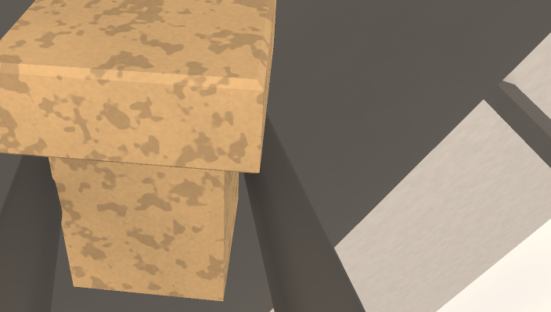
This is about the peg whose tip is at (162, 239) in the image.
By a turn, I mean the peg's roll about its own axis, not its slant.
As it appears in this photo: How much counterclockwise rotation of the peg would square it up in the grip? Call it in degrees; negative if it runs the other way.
+14
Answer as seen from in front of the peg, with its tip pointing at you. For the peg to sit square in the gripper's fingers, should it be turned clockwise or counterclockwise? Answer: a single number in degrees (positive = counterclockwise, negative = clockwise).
-14
